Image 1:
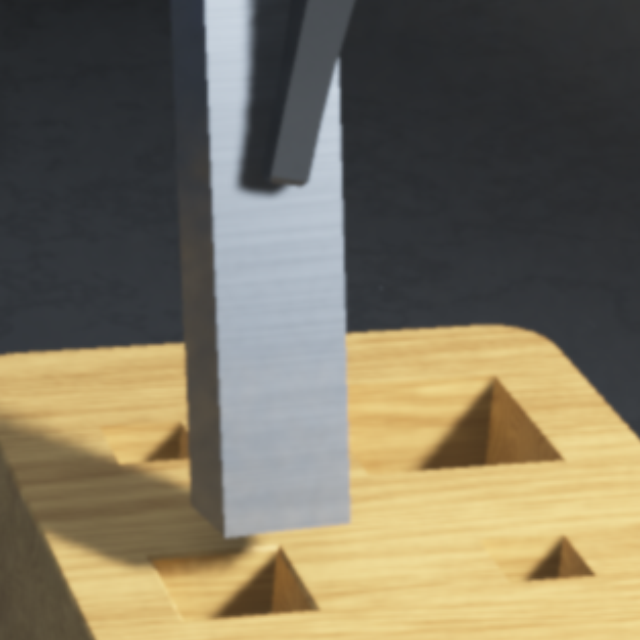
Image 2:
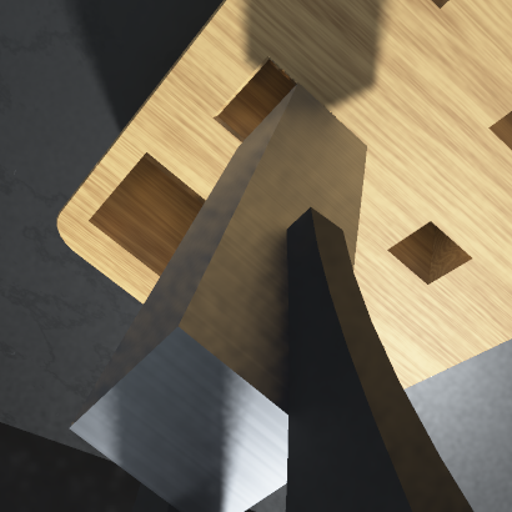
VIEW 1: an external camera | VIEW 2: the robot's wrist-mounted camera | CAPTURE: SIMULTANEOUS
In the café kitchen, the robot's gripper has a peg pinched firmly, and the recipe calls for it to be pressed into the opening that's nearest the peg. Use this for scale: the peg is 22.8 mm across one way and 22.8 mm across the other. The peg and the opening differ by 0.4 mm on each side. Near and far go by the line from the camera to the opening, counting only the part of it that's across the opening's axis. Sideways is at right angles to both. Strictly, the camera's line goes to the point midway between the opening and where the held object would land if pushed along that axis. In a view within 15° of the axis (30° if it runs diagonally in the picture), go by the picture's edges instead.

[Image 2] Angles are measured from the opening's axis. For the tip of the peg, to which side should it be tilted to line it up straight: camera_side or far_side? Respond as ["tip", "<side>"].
["tip", "camera_side"]
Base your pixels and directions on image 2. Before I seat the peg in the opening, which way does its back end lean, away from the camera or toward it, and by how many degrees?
Toward the camera, by 12.6 degrees.
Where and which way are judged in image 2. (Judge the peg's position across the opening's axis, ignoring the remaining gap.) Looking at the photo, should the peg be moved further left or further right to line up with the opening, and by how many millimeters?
Further left, 9.1 mm
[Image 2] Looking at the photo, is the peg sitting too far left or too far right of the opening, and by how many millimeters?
Too far right, 9.1 mm
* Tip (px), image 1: [269, 514]
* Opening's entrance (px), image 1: [232, 582]
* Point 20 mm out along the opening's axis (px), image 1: [239, 480]
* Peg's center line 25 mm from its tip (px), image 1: [265, 377]
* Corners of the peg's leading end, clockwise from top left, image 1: [190, 505], [312, 492], [350, 523], [225, 537]
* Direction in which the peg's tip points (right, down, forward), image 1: [0.04, 0.97, 0.25]
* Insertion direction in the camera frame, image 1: [-0.05, 0.90, 0.44]
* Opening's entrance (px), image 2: [275, 119]
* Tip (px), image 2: [301, 146]
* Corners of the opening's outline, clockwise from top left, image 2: [268, 60], [337, 122], [281, 173], [216, 117]
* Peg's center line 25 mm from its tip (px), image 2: [286, 187]
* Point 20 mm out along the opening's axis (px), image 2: [252, 159]
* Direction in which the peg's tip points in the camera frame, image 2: [0.19, -0.44, 0.88]
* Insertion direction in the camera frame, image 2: [0.30, -0.59, 0.75]
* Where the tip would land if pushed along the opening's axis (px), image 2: [310, 126]
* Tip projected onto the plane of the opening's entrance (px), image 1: [266, 564]
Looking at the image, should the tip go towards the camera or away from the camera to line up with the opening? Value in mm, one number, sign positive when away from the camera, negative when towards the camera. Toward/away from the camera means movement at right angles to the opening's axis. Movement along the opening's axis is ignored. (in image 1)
-7.7
